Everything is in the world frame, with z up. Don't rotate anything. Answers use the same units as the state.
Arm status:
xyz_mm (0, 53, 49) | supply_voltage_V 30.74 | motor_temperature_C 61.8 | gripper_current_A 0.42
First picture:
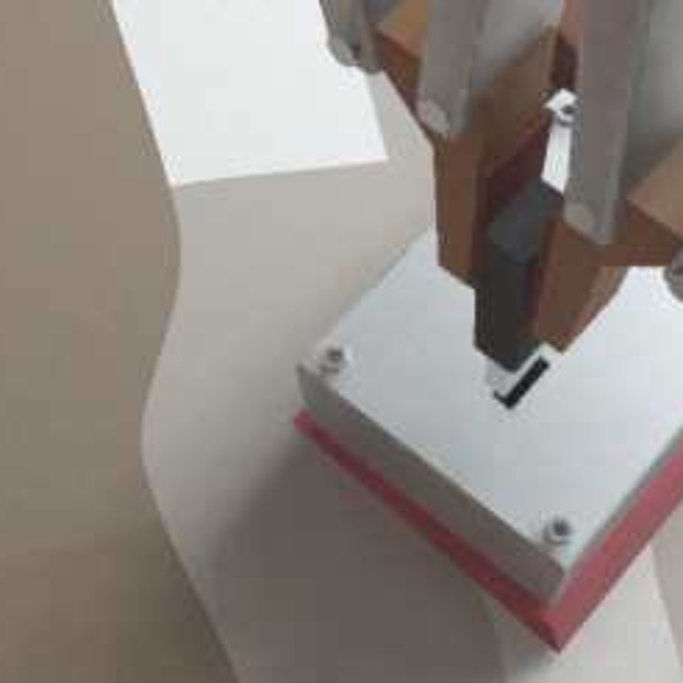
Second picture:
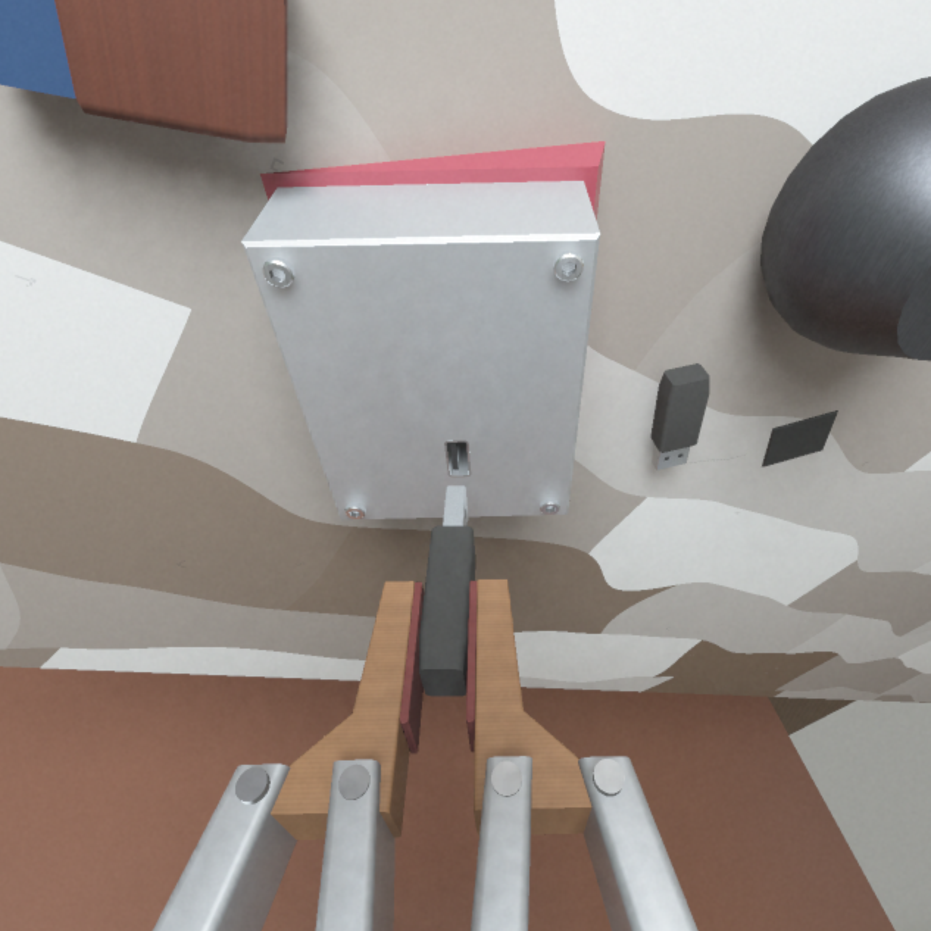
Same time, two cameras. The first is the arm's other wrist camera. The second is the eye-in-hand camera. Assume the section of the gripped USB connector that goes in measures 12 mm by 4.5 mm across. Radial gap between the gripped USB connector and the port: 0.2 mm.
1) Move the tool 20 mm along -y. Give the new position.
(0, 33, 49)
